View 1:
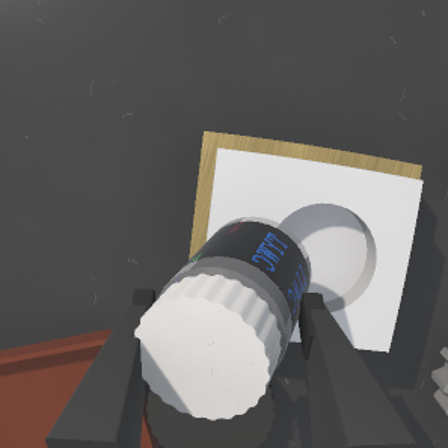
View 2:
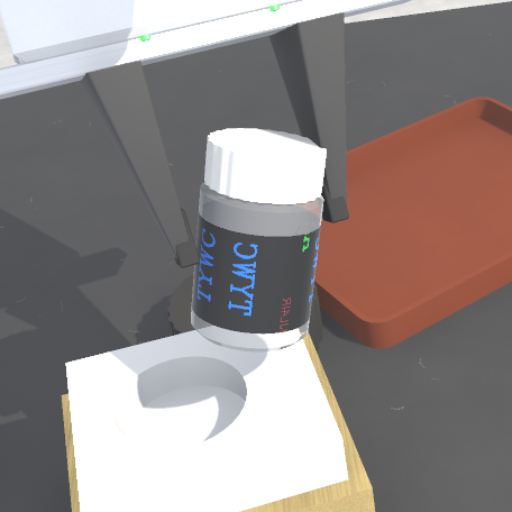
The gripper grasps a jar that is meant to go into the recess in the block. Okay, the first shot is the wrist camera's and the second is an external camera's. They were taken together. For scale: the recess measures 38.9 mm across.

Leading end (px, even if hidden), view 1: (258, 267)
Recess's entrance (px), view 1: (322, 259)
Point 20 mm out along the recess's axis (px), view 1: (335, 273)
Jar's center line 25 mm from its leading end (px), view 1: (236, 302)
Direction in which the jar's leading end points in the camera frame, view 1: [0.32, -0.45, 0.83]
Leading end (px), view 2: (249, 329)
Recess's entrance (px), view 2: (180, 400)
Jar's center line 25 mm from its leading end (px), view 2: (257, 247)
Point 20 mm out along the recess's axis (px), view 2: (166, 349)
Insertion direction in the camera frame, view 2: [0.07, 0.79, 0.62]
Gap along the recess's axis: 18 mm
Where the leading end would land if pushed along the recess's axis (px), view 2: (259, 376)
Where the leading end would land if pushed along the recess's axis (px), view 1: (253, 255)
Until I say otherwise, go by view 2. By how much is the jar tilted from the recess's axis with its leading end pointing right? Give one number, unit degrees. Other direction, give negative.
-16
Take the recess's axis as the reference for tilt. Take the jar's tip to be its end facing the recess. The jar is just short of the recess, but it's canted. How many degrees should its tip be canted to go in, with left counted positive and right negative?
-16°
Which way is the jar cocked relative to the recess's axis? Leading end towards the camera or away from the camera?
Towards
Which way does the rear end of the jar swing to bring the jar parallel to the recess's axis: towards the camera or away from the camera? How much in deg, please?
13° towards
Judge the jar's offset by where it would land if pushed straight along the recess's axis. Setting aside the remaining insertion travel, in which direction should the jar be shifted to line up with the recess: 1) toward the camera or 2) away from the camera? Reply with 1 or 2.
1
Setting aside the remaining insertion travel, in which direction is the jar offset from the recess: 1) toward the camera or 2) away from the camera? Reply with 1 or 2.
2
